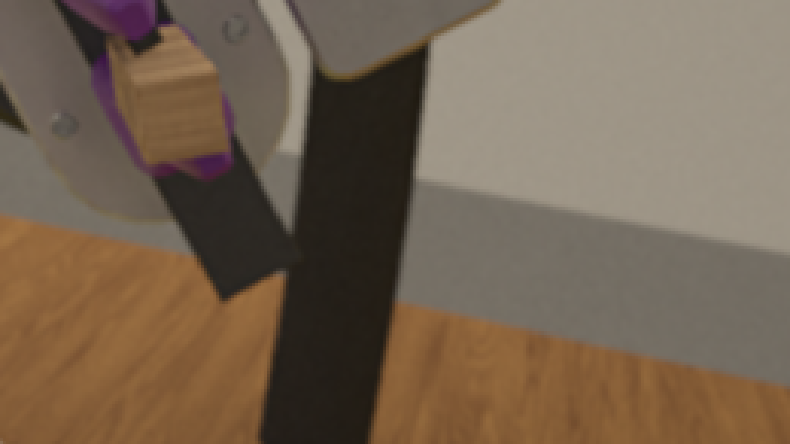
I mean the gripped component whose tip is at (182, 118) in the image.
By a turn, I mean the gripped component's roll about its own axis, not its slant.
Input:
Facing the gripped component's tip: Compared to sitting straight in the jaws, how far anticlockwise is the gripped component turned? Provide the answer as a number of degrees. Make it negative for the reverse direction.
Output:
-20

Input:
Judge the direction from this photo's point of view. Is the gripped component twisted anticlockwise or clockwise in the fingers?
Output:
clockwise

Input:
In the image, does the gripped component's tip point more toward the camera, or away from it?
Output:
toward

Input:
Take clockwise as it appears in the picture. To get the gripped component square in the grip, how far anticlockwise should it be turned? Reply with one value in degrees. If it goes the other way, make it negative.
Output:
20

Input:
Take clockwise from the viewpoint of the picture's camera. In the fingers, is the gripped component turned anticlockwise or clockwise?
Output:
clockwise
